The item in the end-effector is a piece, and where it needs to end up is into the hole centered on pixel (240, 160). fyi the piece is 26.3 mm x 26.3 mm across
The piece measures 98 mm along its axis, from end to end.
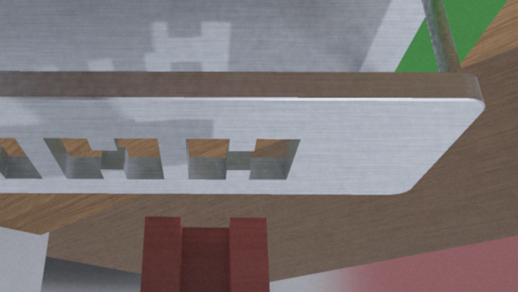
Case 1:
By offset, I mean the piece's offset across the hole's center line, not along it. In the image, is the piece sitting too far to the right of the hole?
No
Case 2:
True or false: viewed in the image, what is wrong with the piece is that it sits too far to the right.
False
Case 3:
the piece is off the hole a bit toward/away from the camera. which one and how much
toward, 15.5 mm
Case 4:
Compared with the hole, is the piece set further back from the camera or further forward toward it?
Further forward
